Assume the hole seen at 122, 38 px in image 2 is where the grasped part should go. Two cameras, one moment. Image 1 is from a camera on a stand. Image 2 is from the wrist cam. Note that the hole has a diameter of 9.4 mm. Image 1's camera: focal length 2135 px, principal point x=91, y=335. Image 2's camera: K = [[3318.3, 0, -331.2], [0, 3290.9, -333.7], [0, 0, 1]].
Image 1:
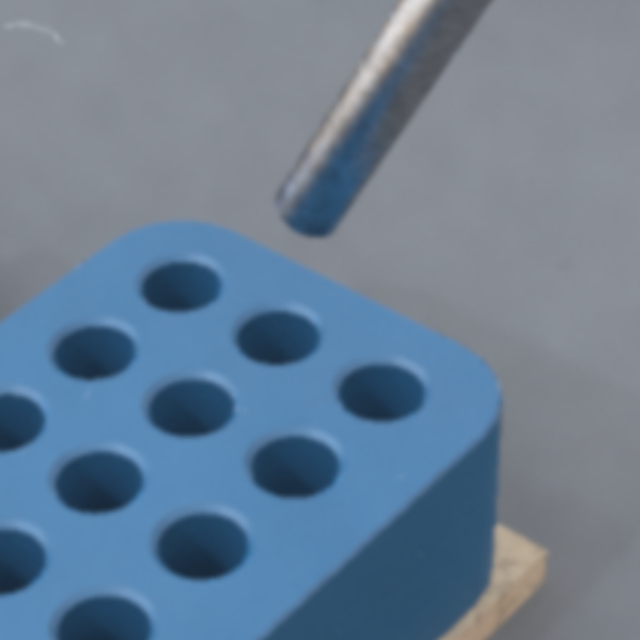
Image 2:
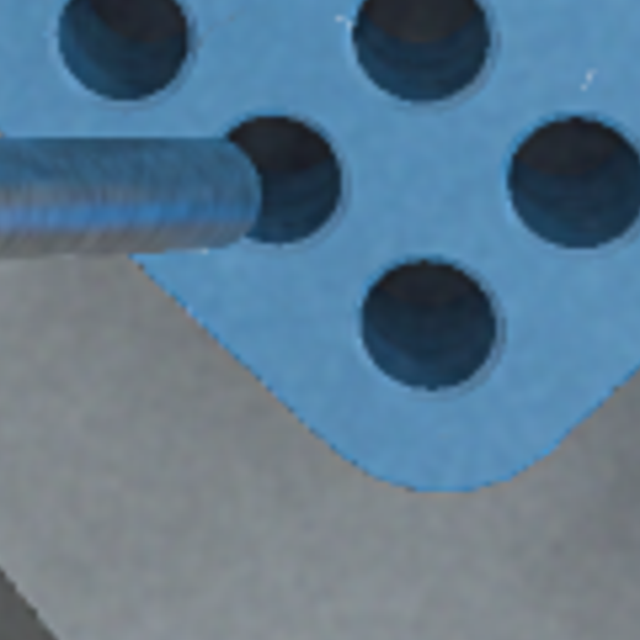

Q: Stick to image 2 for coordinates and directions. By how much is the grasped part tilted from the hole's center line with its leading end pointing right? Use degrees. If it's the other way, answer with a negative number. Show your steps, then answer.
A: Leading end at x=214, y=192
20 mm back along its center line: x=59, y=197
If it were straight, that would be at x=196, y=272
The difference has a component of 141.3 px left
At about 16.89 px/mm, that's 141.3 / 16.89 = 8.4 mm
Its tail end leans asin(8.4 / 20) = 25° that way, so its leading end points right
=> 25
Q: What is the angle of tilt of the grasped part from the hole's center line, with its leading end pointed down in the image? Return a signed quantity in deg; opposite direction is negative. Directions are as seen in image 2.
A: 10
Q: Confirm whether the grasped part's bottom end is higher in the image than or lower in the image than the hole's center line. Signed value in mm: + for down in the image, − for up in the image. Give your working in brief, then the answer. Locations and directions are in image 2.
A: Leading end at x=214, y=192, hole at x=122, y=38
Gap along the axis ≈ 19.5 mm
Pushed straight in, it lands at x=229, y=127
Its miss has a component of 84.7 px down in the image
Scale that way ≈ 13.8 px/mm
Offset = 84.7 / 13.8 = 6.1 mm
=> 6.1
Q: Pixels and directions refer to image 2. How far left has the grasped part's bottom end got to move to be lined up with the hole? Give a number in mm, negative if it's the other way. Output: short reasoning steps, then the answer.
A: Leading end at x=214, y=192, hole at x=122, y=38
Gap along the axis ≈ 19.5 mm
Pushed straight in, it lands at x=229, y=127
Its miss has a component of 108.6 px right
Scale that way ≈ 14.26 px/mm
Offset = 108.6 / 14.26 = 7.6 mm
=> 7.6
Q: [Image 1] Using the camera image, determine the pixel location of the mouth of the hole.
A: x=381, y=387
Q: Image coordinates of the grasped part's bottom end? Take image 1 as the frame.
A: x=303, y=215
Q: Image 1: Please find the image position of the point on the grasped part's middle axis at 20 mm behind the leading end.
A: x=387, y=88
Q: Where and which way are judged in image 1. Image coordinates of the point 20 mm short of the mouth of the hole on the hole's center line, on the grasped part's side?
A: x=381, y=243
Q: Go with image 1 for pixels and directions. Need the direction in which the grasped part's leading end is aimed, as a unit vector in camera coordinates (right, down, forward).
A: [-0.33, 0.58, 0.75]
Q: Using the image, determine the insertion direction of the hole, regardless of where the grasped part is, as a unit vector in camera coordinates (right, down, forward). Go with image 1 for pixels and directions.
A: [0.09, 0.75, 0.65]
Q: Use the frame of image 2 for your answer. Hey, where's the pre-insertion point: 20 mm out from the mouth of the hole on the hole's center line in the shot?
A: x=97, y=96
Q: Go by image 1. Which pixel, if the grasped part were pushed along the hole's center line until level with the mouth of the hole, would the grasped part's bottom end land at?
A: x=307, y=354
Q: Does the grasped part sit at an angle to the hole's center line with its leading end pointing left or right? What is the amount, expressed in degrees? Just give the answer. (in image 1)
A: 25° left
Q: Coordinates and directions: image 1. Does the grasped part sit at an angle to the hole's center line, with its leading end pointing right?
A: no
